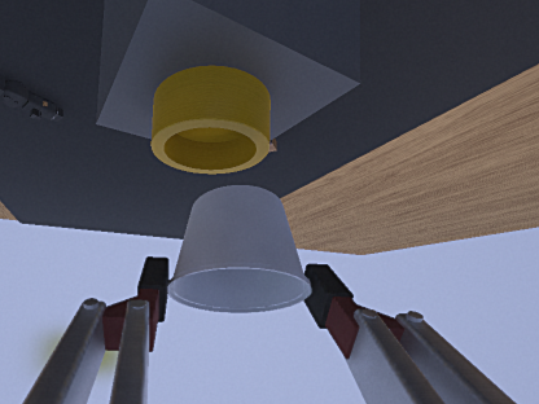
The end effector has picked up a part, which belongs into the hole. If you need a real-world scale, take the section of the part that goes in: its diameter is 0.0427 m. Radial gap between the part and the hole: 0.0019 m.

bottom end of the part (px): (236,212)
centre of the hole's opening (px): (209,151)
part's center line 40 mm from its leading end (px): (237,292)
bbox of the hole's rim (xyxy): [163, 127, 256, 169]
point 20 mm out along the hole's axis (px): (208,190)
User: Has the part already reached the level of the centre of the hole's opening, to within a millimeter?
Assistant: no
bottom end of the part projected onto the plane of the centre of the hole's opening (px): (238,145)
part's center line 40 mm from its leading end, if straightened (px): (234,297)
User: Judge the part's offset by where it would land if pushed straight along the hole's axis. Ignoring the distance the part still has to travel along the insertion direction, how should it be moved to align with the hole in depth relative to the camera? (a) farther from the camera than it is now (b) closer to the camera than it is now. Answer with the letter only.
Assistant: a
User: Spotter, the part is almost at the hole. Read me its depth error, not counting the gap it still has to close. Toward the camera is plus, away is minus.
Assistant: +6.1 mm
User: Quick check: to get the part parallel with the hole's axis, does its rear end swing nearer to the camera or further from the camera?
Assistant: further
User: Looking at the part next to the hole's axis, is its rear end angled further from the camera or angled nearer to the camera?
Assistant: nearer
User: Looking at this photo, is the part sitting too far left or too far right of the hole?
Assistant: It's sitting too far right.
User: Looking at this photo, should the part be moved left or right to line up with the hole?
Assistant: It should be moved left.
